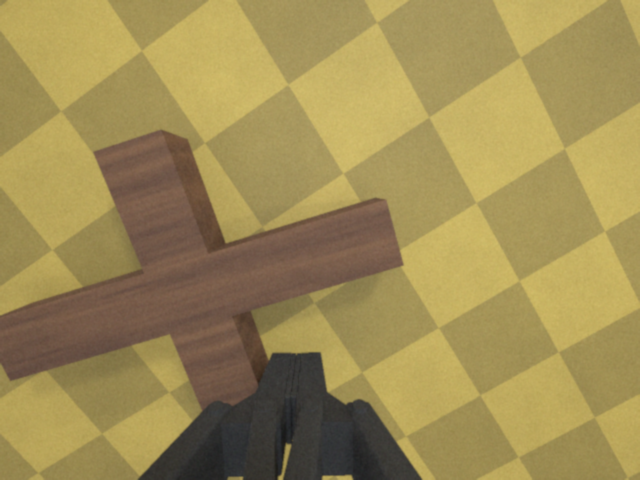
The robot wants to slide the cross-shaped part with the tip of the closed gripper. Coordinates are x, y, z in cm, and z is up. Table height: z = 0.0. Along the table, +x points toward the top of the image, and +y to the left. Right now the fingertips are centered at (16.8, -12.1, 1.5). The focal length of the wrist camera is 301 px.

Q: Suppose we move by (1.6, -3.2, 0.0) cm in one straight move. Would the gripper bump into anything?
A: No.

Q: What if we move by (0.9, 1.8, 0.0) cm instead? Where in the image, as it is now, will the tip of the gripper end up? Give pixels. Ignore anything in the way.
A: (254, 352)

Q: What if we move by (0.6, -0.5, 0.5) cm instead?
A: (307, 366)

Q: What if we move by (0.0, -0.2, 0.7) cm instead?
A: (301, 382)
